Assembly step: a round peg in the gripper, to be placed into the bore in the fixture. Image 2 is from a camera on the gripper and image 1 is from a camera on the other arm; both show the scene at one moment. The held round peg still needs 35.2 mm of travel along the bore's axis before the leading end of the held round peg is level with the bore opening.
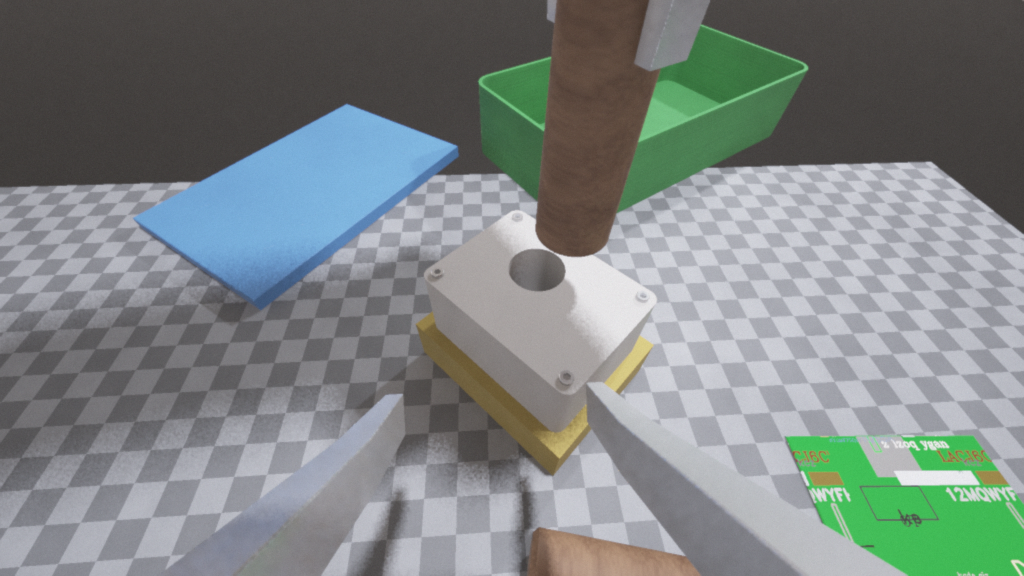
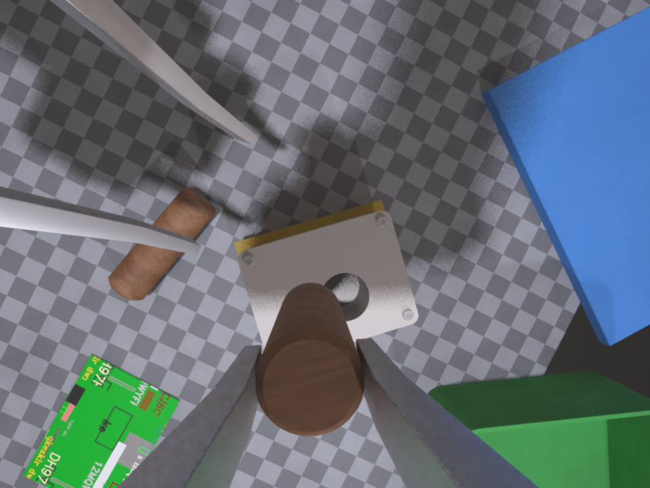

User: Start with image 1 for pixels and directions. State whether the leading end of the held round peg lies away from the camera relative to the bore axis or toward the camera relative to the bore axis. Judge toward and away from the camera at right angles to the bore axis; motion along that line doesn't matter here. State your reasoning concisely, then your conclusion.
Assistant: Tip at [571, 234], bore at [537, 268]
Gap along the axis ≈ 35.2 mm
Pushed straight in, it lands at [559, 298]
Its miss has a component of 26.5 px toward the camera
Scale that way ≈ 1.85 px/mm
Offset = 26.5 / 1.85 = 14.3 mm
=> Toward
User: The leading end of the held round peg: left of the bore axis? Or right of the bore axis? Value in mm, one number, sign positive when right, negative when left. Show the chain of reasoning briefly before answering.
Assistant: Tip at [571, 234], bore at [537, 268]
Gap along the axis ≈ 35.2 mm
Pushed straight in, it lands at [559, 298]
Its miss has a component of 26.3 px right
Scale that way ≈ 2.42 px/mm
Offset = 26.3 / 2.42 = 10.9 mm
=> 10.9
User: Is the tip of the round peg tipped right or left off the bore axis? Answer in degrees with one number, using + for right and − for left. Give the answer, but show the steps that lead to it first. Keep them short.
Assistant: Tip at [571, 234]
50 mm back along its center line: [601, 79]
If it were straight, that would be at [598, 77]
The difference has a component of 2.9 px right
At about 4.34 px/mm, that's 2.9 / 4.34 = 0.7 mm
Its back end leans asin(0.7 / 50) = 1° that way, so its tip points left
=> -1
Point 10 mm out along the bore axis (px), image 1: [538, 252]
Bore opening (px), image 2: [345, 297]
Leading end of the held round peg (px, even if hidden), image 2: [310, 311]
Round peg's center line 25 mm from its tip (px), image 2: [310, 327]
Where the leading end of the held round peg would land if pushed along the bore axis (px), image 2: [309, 296]
